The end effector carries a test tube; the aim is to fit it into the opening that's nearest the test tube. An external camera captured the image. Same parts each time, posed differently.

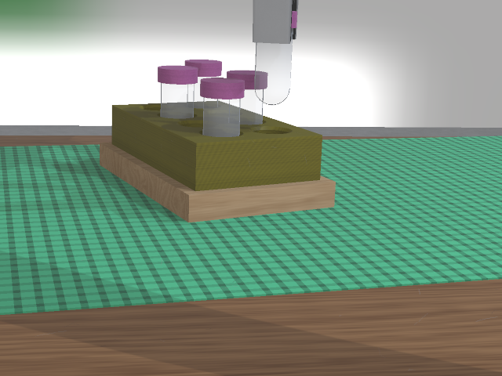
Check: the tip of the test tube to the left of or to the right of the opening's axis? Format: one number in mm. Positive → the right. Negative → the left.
0
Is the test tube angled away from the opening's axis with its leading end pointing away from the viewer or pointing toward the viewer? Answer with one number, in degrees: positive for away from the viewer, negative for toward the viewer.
0
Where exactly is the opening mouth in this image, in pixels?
[270, 130]
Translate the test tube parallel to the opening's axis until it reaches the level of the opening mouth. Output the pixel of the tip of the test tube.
[270, 130]

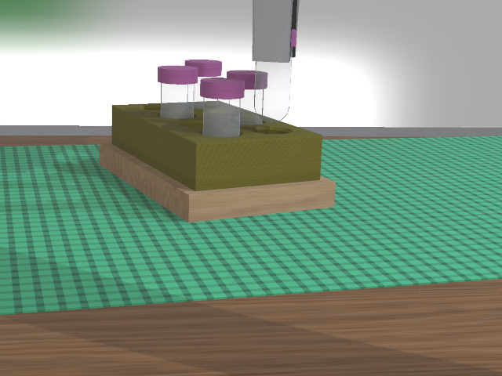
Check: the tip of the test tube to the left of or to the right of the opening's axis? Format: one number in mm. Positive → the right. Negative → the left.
0
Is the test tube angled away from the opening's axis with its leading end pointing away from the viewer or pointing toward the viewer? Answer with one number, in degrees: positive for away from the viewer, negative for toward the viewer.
0
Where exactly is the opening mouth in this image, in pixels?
[270, 130]
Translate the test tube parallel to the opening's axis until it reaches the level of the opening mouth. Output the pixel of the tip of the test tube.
[270, 130]

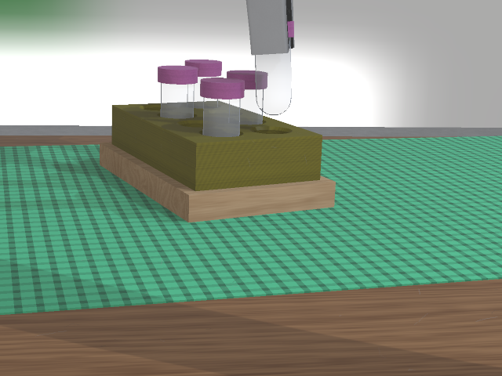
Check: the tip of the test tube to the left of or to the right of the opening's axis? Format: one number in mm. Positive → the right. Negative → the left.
+2
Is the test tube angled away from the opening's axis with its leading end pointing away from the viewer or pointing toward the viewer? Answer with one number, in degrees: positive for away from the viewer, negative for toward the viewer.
-3
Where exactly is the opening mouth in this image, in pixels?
[270, 130]
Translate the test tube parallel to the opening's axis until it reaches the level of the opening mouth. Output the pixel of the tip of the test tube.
[273, 130]

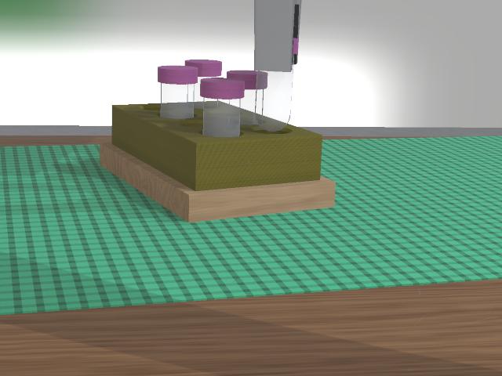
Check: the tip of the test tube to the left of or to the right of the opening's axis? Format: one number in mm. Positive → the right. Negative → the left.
+1
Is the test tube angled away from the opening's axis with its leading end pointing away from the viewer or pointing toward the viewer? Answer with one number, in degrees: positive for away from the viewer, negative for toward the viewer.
-5
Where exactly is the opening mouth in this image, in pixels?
[270, 130]
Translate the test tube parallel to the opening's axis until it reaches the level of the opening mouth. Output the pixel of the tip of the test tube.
[271, 131]

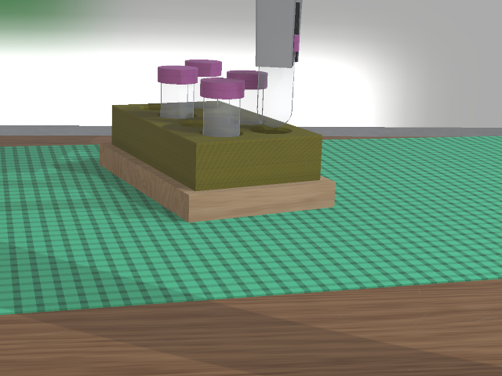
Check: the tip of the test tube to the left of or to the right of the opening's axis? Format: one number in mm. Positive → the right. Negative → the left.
+2
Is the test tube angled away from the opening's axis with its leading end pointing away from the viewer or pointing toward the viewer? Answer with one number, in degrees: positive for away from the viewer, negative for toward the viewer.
-1
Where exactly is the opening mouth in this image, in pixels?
[270, 130]
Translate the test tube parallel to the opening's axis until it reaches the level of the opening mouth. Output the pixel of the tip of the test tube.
[273, 129]

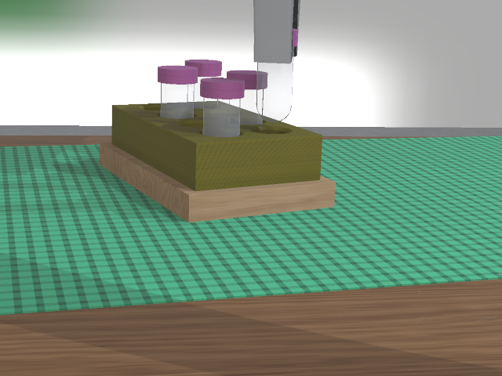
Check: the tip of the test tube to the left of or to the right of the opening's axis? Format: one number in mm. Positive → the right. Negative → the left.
+2
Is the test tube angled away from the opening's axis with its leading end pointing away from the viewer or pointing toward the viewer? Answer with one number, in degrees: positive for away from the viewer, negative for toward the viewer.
+1
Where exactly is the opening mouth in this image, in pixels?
[270, 130]
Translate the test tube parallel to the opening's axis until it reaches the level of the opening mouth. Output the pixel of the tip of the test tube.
[273, 129]

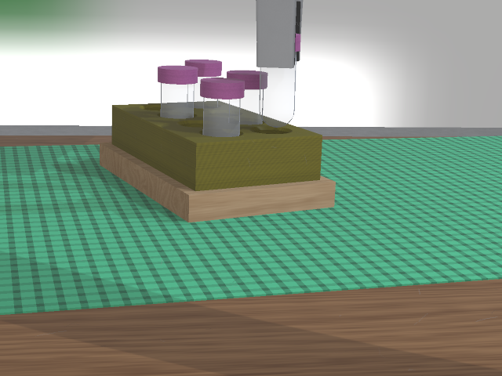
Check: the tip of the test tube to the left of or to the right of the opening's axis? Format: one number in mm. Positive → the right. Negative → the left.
+4
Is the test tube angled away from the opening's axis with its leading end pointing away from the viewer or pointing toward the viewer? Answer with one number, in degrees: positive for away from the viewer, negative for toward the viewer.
+1
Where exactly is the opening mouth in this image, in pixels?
[270, 130]
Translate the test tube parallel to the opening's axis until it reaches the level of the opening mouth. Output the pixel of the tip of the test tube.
[276, 130]
